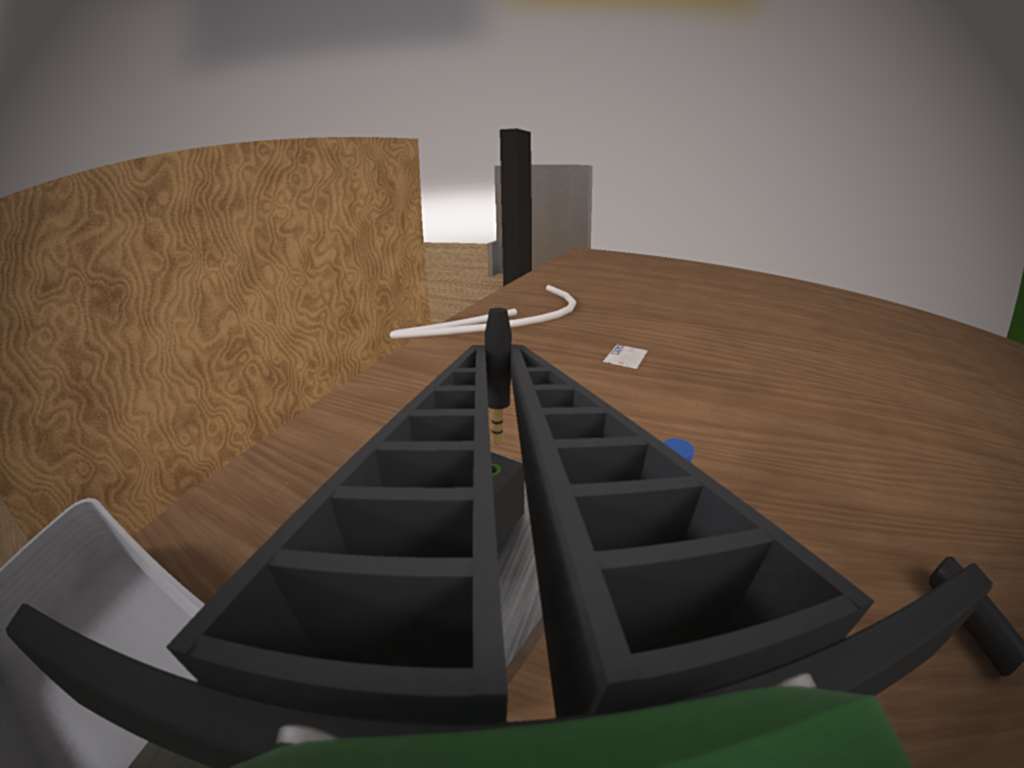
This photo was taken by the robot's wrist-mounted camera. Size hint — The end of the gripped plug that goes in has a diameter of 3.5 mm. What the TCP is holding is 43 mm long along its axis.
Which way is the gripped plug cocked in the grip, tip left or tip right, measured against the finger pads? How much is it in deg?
0 deg
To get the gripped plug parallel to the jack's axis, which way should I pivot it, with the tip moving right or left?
right
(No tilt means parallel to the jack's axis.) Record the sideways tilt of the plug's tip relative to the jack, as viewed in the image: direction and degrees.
Left, 2°
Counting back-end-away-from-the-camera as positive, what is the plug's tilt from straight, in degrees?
3 degrees
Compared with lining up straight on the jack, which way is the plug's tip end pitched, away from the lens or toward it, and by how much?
Toward the lens, 3°
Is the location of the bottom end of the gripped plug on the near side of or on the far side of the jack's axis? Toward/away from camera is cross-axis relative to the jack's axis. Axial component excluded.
near side
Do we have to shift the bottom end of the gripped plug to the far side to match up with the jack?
yes
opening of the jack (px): (491,469)
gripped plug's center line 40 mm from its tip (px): (498,319)
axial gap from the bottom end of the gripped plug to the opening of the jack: 13.0 mm
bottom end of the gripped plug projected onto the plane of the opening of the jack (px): (498,474)
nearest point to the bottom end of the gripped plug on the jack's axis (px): (489,438)
